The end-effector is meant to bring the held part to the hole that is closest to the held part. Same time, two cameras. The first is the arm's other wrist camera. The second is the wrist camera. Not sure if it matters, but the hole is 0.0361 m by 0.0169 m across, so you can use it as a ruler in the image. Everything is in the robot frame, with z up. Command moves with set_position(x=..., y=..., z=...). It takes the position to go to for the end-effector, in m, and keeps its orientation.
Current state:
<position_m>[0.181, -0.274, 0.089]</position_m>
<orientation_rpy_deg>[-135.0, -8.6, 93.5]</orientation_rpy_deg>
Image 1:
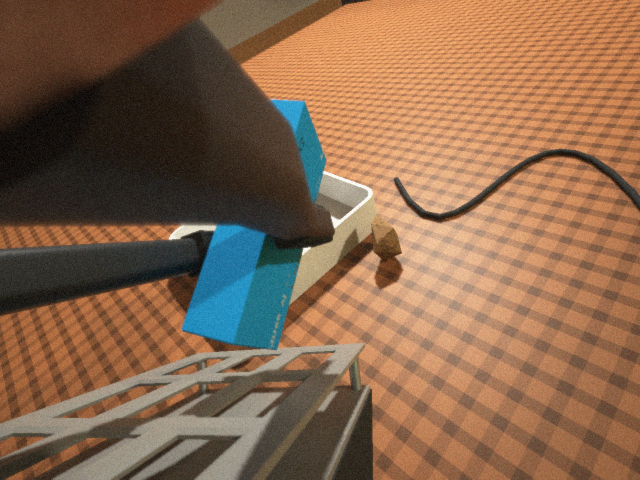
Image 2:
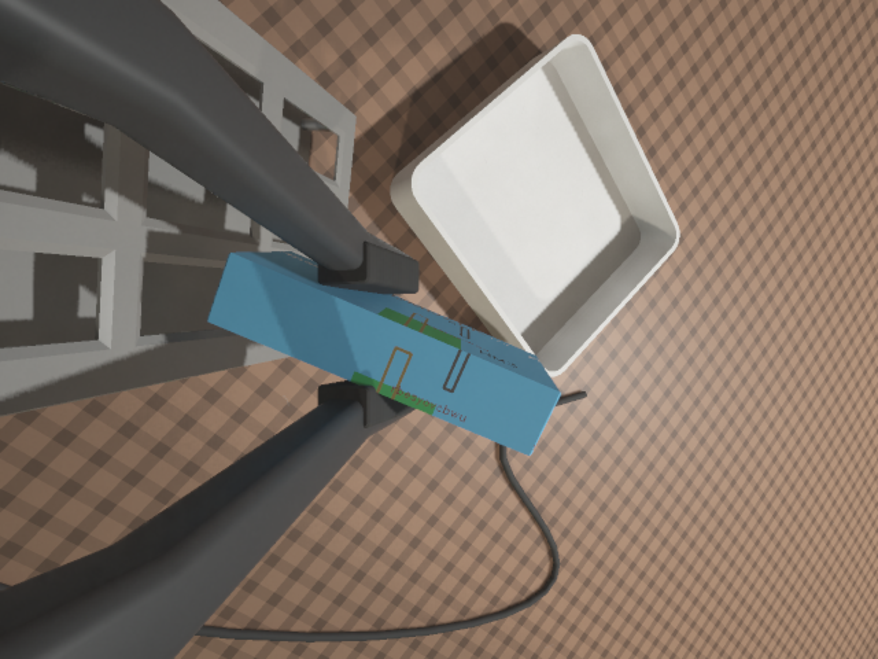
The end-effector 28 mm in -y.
set_position(x=0.181, y=-0.302, z=0.089)
